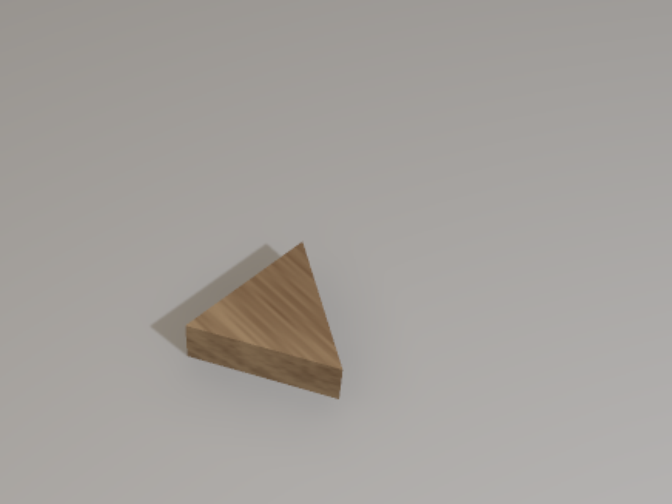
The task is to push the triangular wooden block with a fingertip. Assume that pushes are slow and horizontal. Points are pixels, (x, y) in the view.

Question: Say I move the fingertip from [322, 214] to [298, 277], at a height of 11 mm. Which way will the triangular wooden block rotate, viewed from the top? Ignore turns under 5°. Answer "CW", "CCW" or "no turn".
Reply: no turn
